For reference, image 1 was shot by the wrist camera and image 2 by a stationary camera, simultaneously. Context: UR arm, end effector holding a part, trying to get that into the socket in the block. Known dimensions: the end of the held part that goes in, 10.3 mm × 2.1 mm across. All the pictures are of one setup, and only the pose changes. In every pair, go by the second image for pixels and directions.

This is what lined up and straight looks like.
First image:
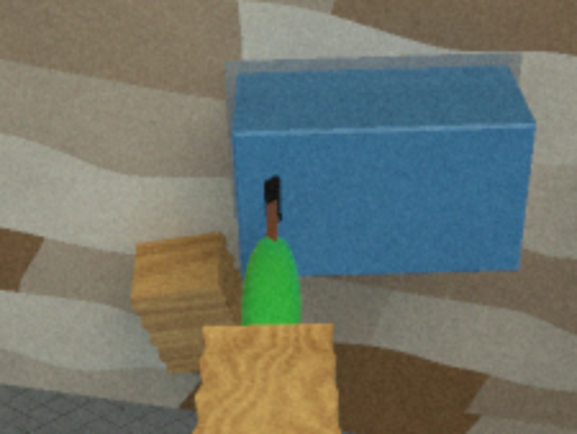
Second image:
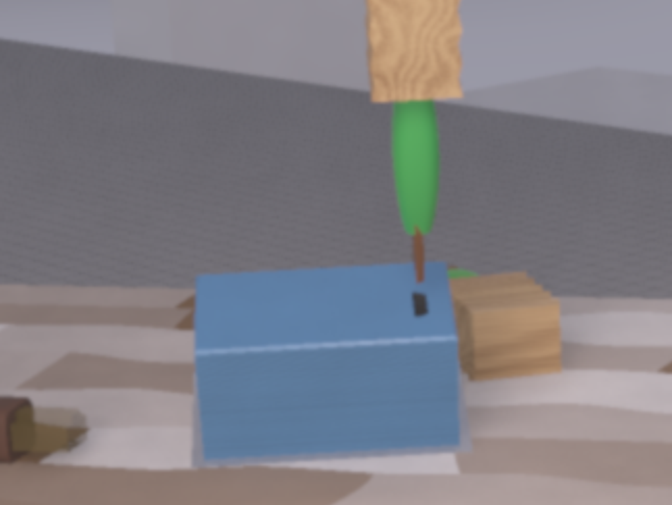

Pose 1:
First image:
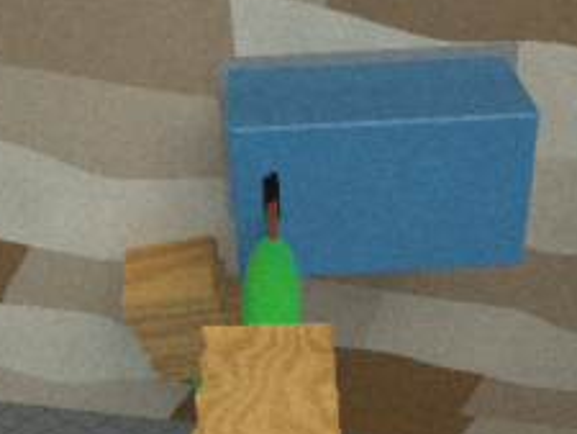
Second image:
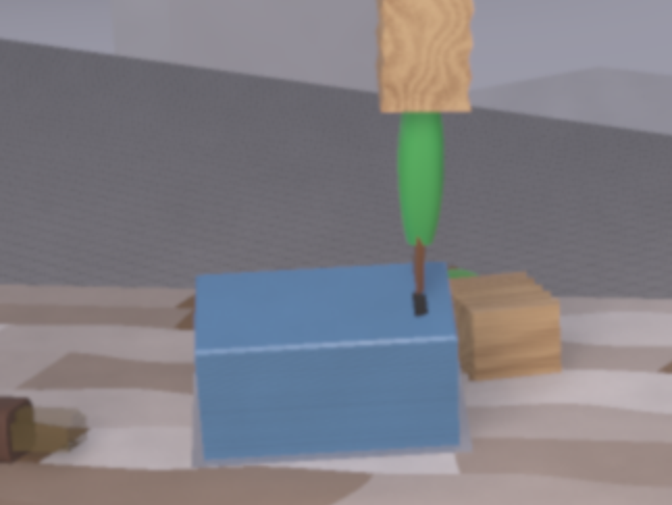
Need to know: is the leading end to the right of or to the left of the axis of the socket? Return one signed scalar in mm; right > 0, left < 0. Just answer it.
-0.2
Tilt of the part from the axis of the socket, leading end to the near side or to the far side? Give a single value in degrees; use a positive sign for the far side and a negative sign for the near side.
-1
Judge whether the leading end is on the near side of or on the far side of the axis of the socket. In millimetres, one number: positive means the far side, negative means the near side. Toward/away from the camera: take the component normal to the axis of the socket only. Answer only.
3.4
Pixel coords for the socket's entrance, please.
(420, 304)
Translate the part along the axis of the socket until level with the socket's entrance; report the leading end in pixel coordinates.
(419, 297)
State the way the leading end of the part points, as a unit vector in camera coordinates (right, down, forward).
[-0.01, 0.84, 0.55]

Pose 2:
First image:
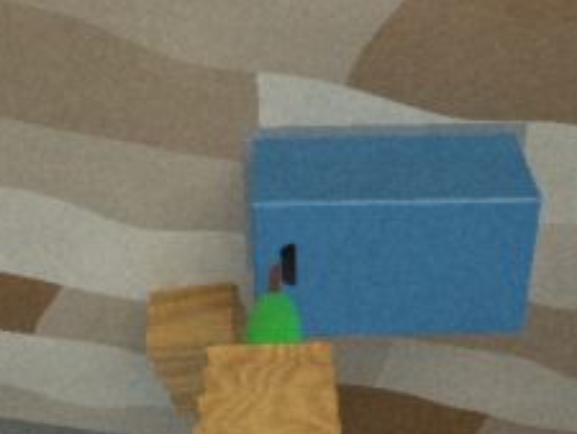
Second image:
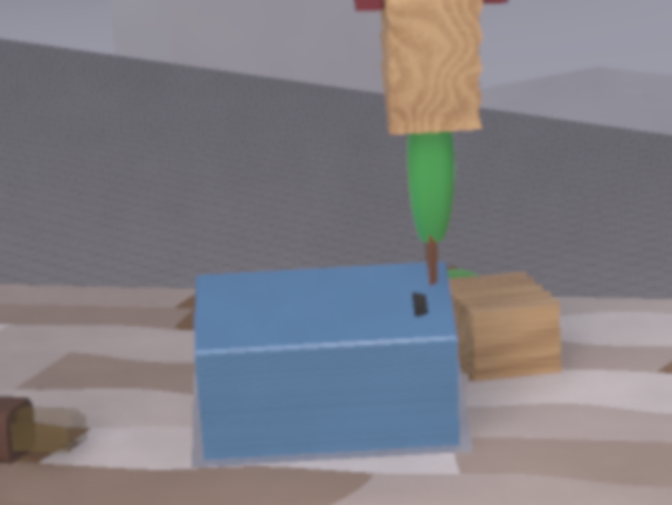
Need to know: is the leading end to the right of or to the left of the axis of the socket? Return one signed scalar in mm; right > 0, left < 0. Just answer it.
3.0
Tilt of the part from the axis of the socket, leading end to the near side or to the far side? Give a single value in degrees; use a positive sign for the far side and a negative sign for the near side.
11
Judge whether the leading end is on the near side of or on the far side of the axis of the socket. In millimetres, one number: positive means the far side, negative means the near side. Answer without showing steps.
-1.3
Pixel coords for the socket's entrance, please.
(420, 304)
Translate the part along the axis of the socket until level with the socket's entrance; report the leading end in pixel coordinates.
(432, 306)
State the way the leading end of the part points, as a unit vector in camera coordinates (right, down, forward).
[0.02, 0.71, 0.70]

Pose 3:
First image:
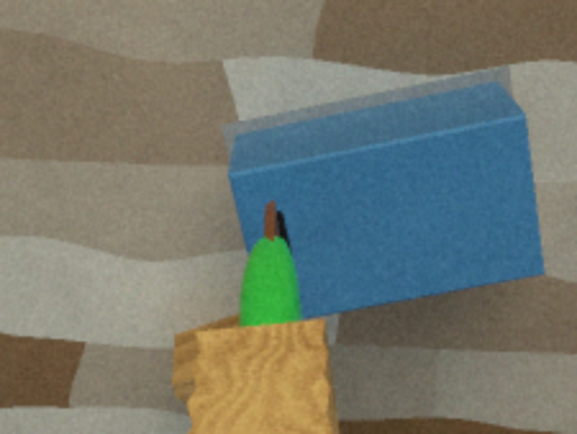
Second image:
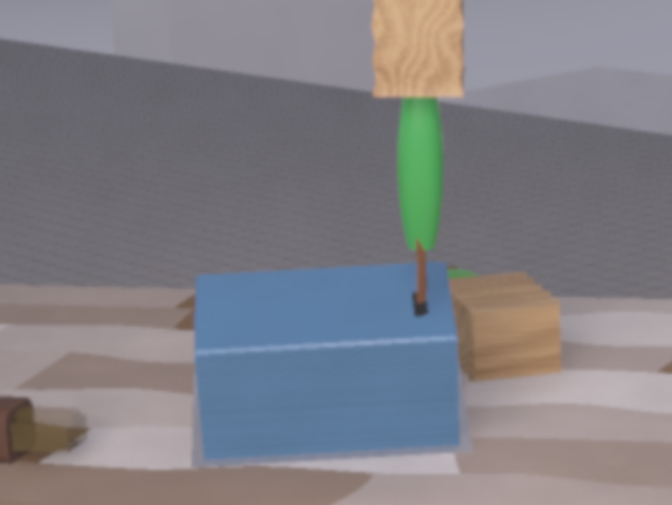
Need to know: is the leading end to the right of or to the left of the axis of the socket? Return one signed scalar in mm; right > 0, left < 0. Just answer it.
0.6
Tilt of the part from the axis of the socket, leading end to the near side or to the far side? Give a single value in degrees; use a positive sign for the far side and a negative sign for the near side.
-11
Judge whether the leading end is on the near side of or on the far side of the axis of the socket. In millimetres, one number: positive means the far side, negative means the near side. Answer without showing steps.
-6.0
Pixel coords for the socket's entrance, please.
(420, 304)
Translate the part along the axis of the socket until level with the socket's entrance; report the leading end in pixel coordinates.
(422, 317)
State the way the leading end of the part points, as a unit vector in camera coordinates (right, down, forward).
[0.02, 0.92, 0.39]
